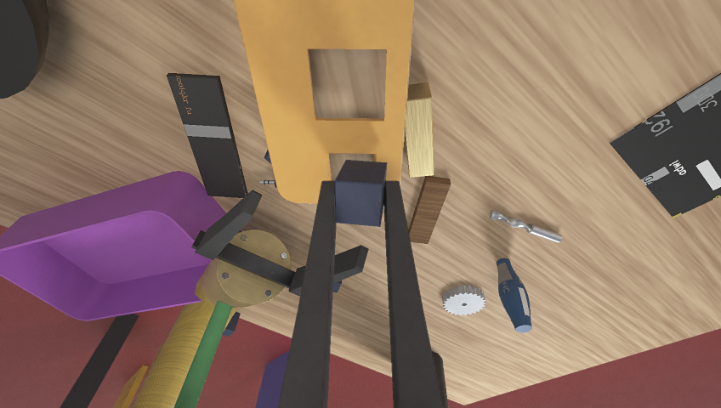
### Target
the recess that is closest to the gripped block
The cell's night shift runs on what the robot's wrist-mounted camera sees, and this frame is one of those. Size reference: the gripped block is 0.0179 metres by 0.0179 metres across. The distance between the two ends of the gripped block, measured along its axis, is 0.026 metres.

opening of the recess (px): x=351, y=173
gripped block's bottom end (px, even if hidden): x=365, y=180
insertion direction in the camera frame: [0.05, -0.68, 0.73]
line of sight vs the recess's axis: 38 deg
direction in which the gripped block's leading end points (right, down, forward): [0.13, -0.42, 0.90]
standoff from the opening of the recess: 6.0 mm
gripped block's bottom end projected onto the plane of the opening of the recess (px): x=366, y=171

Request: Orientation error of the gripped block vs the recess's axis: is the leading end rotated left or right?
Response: right

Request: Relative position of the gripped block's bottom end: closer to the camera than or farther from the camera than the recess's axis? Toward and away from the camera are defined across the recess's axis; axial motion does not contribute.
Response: closer

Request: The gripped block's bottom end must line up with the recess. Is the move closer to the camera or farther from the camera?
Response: farther

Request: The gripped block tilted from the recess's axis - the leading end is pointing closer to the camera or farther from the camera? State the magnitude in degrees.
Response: 17 deg farther

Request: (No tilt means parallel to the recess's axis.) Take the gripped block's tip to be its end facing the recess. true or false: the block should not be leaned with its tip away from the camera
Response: true
